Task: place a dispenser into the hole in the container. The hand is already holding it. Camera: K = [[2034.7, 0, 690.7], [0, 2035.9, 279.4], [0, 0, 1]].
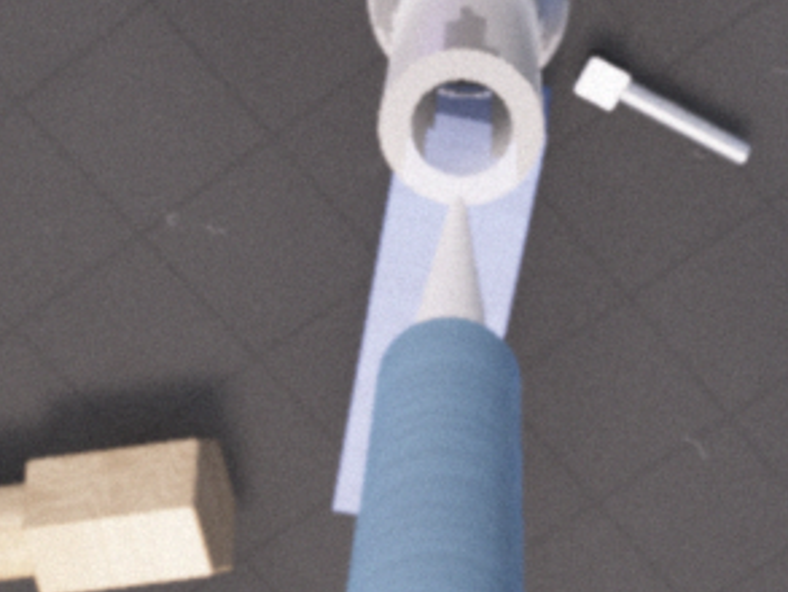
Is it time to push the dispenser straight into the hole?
Yes. It's lined up and straight, so slide it straight in.
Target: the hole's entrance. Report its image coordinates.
(461, 128)
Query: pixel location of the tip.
(458, 202)
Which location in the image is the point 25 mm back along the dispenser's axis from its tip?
(453, 294)
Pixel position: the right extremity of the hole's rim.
(513, 131)
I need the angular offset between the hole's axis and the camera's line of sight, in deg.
18
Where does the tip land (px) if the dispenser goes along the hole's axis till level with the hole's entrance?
(463, 129)
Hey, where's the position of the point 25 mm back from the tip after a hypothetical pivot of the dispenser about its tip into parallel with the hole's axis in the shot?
(453, 294)
